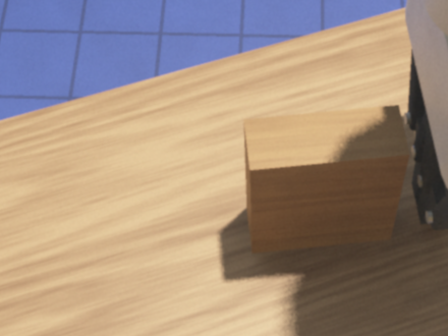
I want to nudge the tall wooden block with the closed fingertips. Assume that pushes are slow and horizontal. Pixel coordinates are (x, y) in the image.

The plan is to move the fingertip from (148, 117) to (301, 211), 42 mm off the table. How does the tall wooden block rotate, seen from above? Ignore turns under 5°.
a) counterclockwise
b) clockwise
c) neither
a
